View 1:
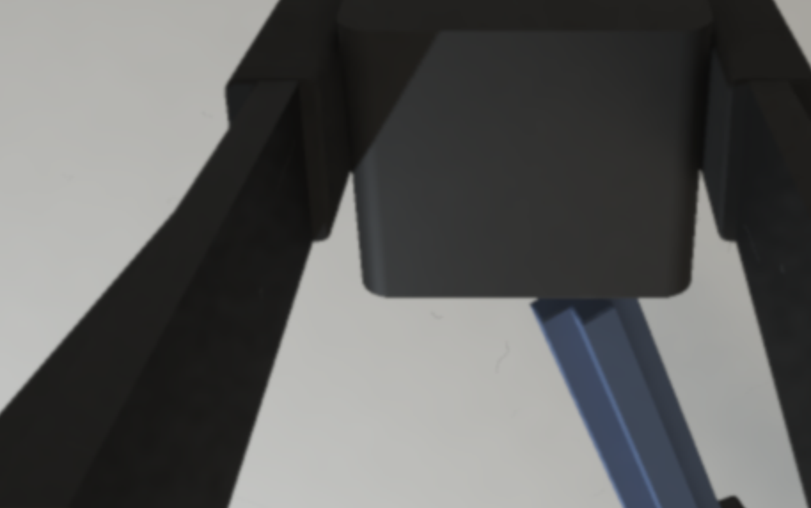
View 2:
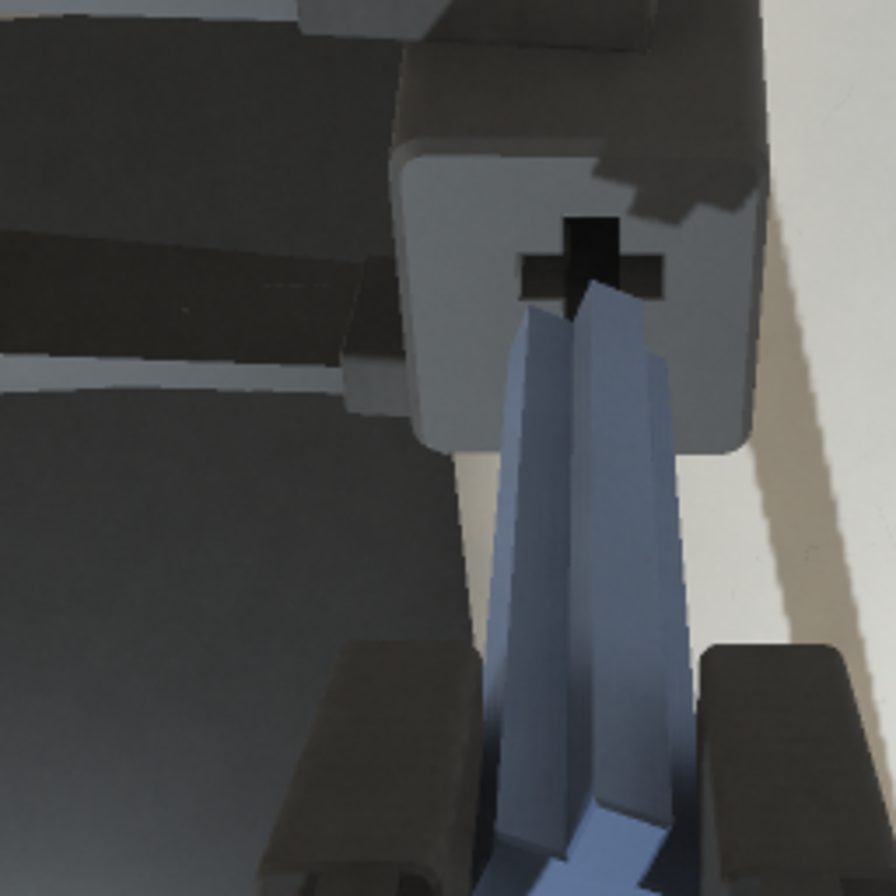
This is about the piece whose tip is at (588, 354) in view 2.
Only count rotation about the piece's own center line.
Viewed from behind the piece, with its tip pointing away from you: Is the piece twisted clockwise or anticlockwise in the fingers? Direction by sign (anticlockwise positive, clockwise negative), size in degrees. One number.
-22
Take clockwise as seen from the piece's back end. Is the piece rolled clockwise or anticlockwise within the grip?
clockwise
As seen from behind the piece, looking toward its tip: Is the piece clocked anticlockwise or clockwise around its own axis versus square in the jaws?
clockwise
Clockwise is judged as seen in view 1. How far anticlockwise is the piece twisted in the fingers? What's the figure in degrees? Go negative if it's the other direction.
22
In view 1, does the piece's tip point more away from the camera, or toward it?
toward
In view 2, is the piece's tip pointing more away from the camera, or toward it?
away
